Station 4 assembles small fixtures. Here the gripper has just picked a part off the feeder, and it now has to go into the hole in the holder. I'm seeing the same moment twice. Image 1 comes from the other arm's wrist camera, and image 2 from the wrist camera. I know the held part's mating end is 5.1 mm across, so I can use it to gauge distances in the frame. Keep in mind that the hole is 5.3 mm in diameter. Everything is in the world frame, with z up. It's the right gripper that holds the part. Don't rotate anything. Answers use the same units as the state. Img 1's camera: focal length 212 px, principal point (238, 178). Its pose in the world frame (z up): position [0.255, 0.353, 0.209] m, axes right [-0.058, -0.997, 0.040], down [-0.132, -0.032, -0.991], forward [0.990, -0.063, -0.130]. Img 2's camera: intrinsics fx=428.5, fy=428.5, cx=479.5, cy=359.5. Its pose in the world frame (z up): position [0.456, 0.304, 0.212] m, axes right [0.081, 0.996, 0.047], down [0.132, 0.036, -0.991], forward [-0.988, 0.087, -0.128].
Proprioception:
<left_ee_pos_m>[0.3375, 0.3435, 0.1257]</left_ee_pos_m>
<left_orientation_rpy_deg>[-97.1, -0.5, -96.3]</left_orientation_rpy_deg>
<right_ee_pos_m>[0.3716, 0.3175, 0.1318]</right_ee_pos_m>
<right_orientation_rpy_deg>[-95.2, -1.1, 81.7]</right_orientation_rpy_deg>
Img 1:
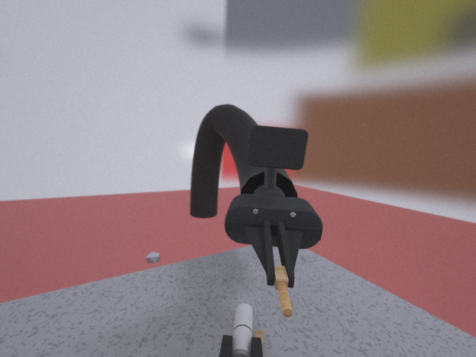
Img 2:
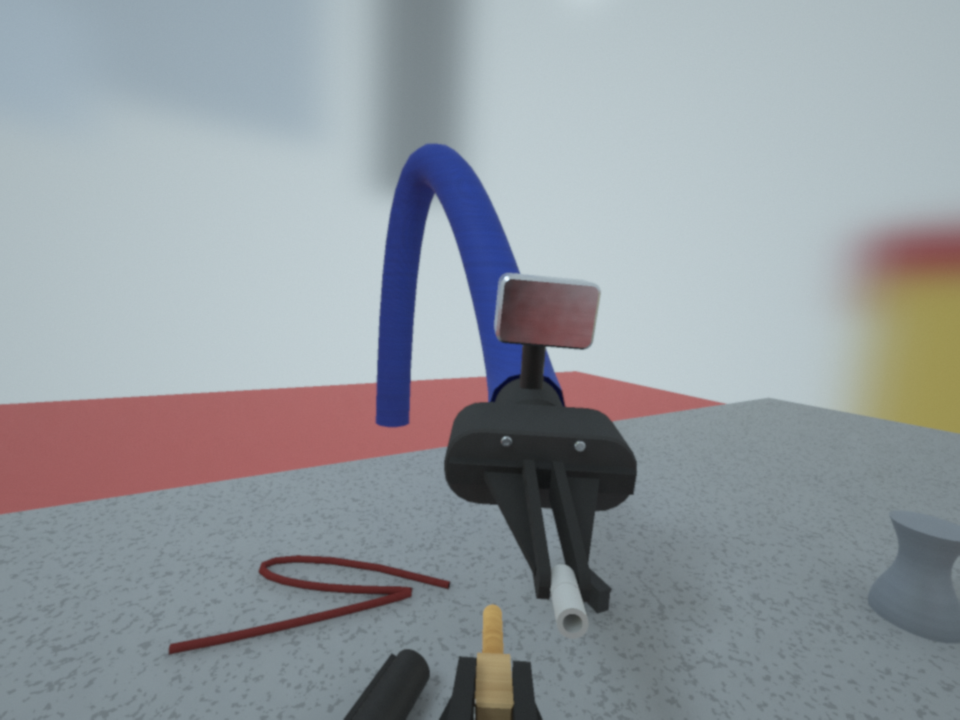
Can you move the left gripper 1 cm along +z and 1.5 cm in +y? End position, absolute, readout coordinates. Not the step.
[0.3375, 0.3585, 0.1357]
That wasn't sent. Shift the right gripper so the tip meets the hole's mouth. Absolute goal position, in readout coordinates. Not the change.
[0.3746, 0.3389, 0.1309]
